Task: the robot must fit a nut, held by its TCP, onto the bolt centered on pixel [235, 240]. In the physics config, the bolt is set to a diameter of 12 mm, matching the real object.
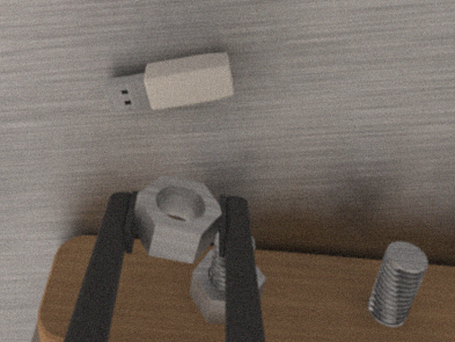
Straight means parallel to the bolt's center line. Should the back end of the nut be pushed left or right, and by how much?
Left, 7°
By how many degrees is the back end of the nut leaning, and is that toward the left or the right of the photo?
7°, toward the right.
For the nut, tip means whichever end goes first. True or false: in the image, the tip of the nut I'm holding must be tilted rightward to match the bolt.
True
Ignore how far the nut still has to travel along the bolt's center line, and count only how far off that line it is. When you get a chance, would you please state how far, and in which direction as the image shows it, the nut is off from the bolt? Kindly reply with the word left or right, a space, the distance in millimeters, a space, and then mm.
left 17.1 mm
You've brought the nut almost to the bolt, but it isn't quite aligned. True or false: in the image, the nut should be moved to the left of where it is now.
False
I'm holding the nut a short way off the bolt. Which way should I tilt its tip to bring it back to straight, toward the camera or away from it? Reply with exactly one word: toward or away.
away
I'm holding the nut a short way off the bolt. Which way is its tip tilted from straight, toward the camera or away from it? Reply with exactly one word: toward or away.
toward
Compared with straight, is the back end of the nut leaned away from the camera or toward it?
Away from the camera
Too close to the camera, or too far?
Too close.
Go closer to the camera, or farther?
Farther.
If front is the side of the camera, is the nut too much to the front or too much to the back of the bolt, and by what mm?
Too much to the front, 13.9 mm.
